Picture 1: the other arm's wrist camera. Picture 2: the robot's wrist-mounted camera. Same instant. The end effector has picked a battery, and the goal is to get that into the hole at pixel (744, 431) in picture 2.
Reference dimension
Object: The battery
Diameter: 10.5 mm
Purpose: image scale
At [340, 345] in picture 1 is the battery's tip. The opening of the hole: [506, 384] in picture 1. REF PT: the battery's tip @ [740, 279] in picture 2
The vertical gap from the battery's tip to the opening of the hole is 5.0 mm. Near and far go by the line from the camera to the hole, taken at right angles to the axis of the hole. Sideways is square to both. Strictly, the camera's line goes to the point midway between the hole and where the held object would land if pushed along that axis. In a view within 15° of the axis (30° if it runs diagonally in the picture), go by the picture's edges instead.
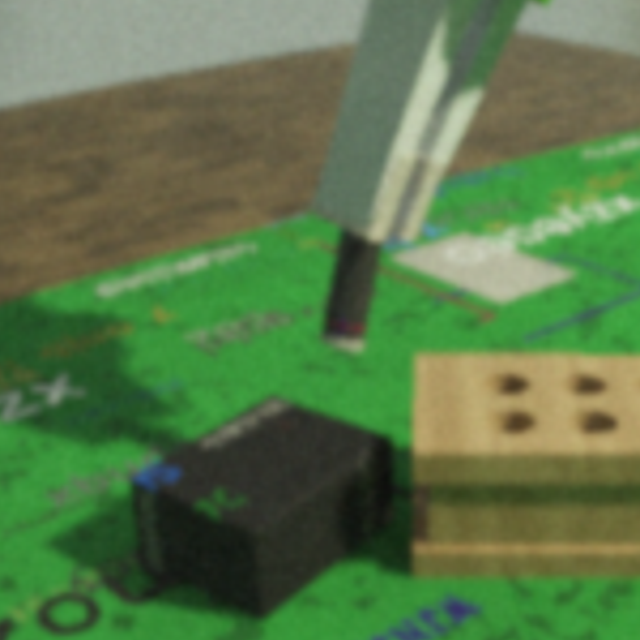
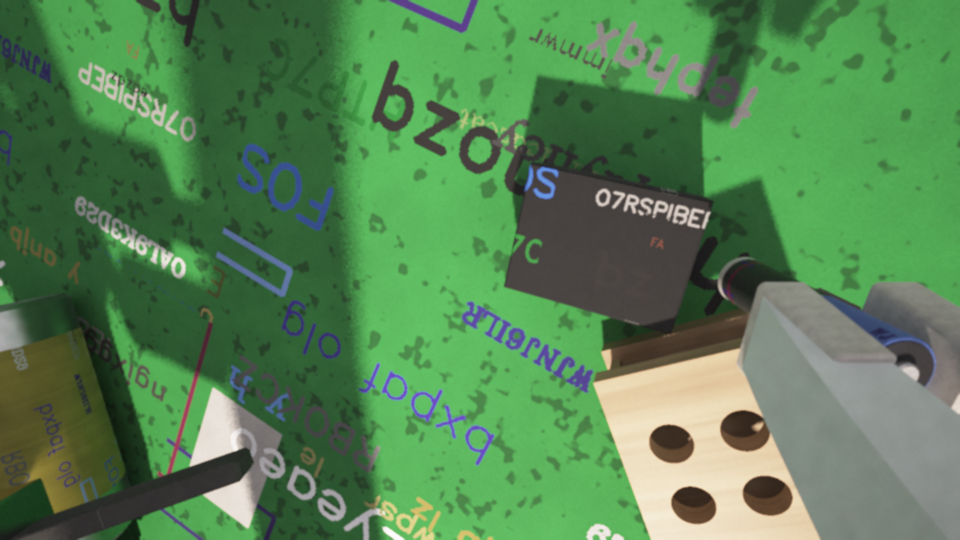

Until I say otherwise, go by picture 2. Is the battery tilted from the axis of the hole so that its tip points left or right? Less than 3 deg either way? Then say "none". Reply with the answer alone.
left
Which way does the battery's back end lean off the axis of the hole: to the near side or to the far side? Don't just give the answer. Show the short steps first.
Tip at [740, 279]
10 mm back along its center line: [765, 293]
If it were straight, that would be at [748, 289]
The difference has a component of 10.6 px to the far side
At about 4.81 px/mm, that's 10.6 / 4.81 = 2.2 mm
Its back end leans asin(2.2 / 10) = 13° that way, so its tip points to the near side
Answer: far side
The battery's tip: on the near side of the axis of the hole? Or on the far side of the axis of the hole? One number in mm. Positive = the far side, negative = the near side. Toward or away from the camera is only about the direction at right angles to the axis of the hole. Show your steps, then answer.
Picture 2: tip at [740, 279], hole at [744, 431]
Picture 1: tip at [340, 345], hole at [506, 384]
Let g be the gap along the axis, d the offset away from picture 2's camera, and s the offset to the right in picture 2
s ≈ 14.0 mm
In picture 2 it looks -31.2 mm out along the axis: 0.48 g + 0.87 d - 0.09 s = -31.2
In picture 1 it looks 7.5 mm out along the axis: 0.9 g + 0.08 d + 0.44 s = 7.5
Solving: g = 4.8 mm, d = -37.1 mm
Answer: -37.1
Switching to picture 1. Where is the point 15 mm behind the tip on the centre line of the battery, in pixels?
[353, 282]
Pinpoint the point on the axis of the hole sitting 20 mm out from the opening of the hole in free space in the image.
[509, 302]
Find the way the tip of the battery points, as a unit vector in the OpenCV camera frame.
[-0.20, 0.96, 0.18]
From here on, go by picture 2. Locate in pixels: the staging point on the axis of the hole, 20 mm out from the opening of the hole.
[762, 478]
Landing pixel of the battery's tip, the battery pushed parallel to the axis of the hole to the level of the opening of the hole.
[736, 274]
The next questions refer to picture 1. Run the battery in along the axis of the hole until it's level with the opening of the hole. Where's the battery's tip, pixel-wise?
[341, 364]
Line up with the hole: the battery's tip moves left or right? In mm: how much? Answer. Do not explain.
38.2 mm right
